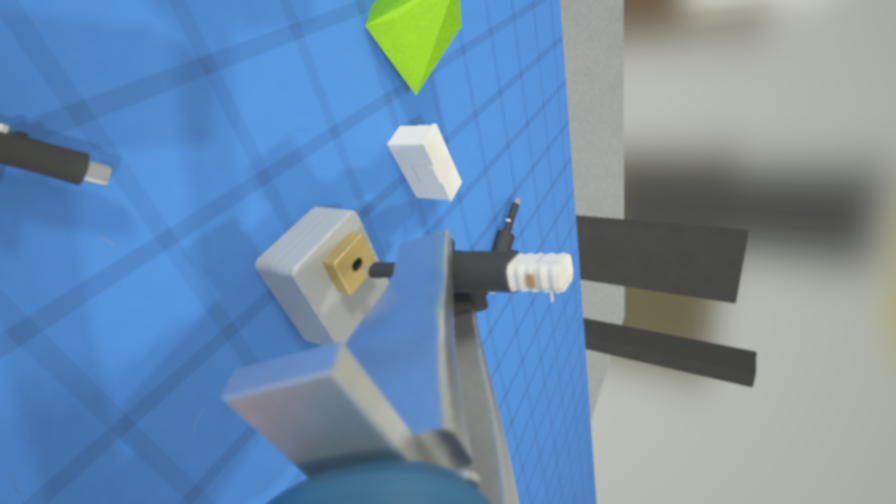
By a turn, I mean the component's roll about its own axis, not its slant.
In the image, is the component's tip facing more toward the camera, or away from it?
away
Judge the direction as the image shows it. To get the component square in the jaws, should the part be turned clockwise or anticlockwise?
anticlockwise
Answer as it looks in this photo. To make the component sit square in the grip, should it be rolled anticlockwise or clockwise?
anticlockwise
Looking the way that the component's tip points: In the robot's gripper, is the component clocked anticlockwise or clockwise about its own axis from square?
clockwise
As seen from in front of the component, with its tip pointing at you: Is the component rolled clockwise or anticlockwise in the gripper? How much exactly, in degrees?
anticlockwise, 19°
